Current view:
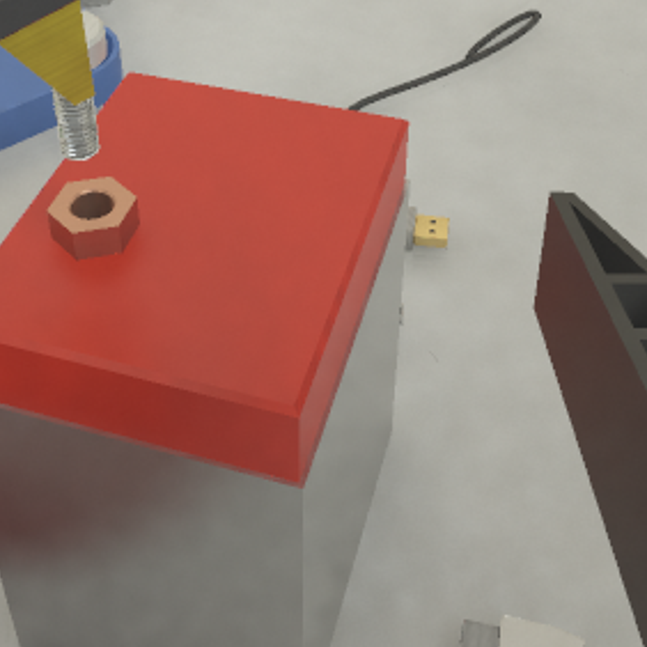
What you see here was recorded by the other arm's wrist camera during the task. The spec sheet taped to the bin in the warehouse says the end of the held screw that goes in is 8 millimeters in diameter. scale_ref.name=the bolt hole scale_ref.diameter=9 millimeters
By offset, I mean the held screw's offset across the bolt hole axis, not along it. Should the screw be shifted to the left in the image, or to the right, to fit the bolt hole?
It should be shifted to the right.
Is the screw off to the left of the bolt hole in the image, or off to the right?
It's off to the left.
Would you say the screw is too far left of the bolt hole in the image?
Yes
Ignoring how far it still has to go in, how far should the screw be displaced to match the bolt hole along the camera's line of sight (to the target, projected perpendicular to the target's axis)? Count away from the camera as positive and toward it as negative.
-1.3 mm
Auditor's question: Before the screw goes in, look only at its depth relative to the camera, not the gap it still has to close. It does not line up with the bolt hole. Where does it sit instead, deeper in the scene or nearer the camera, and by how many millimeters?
Deeper in the scene, 1.3 mm
